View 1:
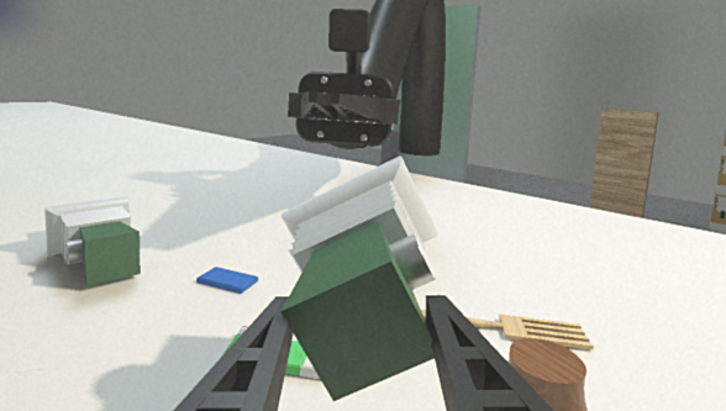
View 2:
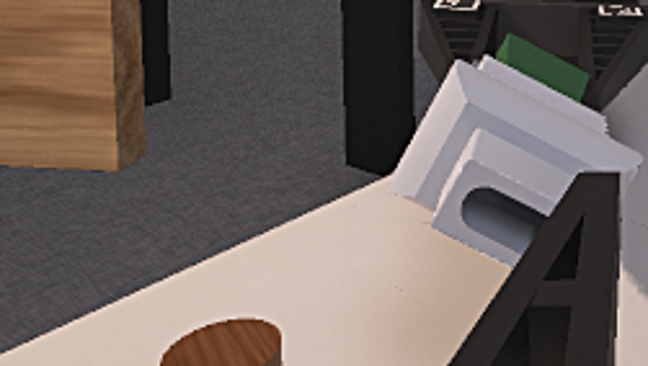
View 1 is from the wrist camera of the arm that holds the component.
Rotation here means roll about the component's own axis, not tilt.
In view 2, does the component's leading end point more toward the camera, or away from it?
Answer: toward
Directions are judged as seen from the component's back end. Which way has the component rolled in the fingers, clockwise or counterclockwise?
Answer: counterclockwise
